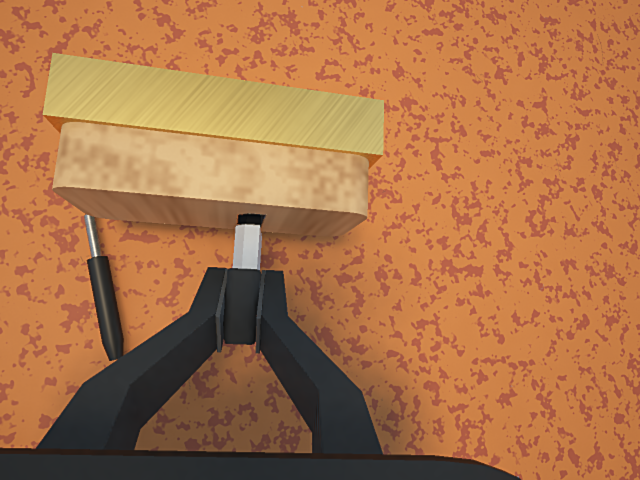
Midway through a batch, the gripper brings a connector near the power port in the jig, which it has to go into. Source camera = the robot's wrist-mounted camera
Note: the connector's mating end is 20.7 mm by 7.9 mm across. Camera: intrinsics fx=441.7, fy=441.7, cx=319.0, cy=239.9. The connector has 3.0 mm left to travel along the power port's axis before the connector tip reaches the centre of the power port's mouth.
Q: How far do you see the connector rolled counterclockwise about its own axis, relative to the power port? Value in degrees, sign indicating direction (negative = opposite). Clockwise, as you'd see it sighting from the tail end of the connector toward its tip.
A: 6
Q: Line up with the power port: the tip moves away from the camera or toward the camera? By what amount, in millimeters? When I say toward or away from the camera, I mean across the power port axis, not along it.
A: Toward, 2.0 mm
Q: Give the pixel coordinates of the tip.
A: [249, 230]
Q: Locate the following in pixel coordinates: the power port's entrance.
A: [250, 220]
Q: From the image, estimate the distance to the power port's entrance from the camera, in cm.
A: 15.2 cm
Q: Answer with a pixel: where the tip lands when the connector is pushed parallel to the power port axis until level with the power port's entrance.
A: [250, 221]
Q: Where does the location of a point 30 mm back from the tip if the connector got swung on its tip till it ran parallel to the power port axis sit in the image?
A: [243, 319]
